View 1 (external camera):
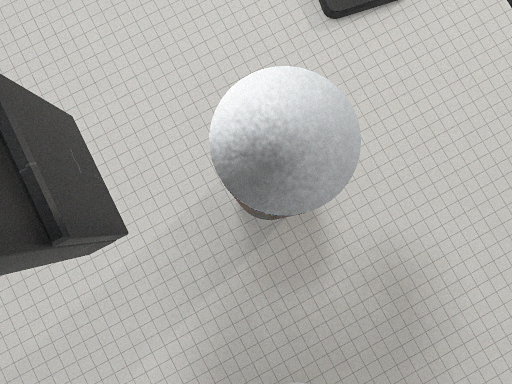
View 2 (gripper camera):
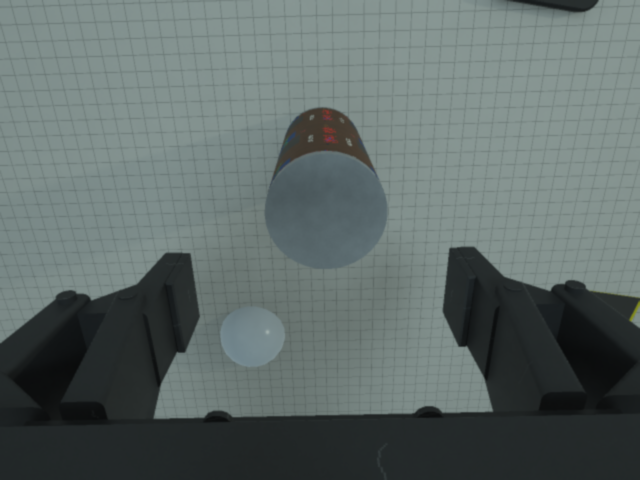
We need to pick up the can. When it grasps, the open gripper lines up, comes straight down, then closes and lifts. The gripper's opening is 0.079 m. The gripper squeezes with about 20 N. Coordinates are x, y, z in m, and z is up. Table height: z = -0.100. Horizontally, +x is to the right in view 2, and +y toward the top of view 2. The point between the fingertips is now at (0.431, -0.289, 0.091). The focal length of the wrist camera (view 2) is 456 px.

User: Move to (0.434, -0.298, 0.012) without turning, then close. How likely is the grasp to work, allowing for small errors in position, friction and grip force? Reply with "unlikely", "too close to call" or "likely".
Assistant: likely

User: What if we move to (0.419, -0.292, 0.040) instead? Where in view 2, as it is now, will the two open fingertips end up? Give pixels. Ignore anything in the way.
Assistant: (197, 231) and (384, 227)

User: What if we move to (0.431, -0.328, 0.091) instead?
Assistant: (210, 382) and (434, 378)
